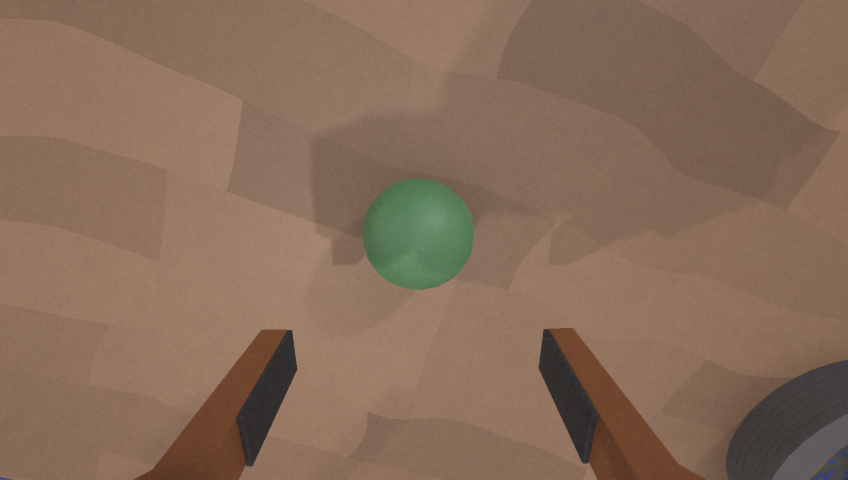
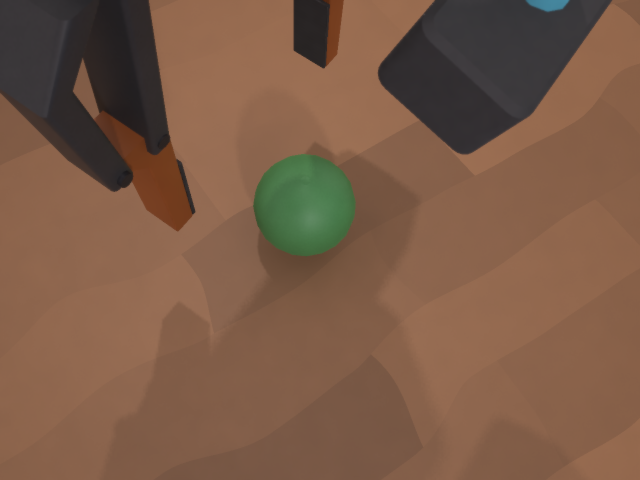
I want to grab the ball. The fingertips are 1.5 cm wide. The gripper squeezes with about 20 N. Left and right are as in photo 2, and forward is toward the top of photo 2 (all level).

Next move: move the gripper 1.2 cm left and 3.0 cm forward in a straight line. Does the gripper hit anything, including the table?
No
